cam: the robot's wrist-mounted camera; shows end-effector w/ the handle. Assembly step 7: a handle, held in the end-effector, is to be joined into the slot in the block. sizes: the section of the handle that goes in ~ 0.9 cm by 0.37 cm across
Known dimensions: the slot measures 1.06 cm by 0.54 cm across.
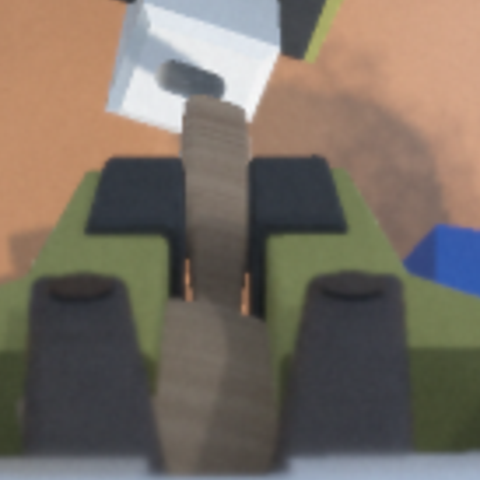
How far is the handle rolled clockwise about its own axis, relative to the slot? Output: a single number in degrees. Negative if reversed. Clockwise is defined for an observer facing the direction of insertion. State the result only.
-4
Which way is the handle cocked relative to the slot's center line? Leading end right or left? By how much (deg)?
0°
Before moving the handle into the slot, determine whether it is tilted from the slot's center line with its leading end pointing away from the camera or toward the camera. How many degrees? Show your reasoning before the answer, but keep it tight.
If it were straight, the handle would be seen about 27° from end-on
It's seen about 13° from end-on
Its tail end leans 27 - 13 = 14° toward the camera, so its leading end points away from the camera
Answer: away, 14°
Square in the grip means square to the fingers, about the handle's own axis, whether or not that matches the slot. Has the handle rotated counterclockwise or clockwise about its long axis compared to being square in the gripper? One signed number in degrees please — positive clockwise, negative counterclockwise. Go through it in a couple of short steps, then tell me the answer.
Across its leading end, its midline runs from (197, 100) to (233, 110)
Square in the fingers, that would run from (196, 105) to (234, 105)
So it's rolled about 16° clockwise
Answer: 16
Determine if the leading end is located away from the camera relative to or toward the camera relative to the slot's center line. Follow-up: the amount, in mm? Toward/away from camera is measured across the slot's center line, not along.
away, 0.2 mm
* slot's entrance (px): (190, 82)
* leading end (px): (215, 105)
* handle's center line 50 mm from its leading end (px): (216, 216)
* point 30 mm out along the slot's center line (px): (181, 188)
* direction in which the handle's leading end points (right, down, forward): [-0.01, -0.32, 0.95]
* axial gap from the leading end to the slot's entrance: 6.4 mm
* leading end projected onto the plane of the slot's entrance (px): (216, 85)
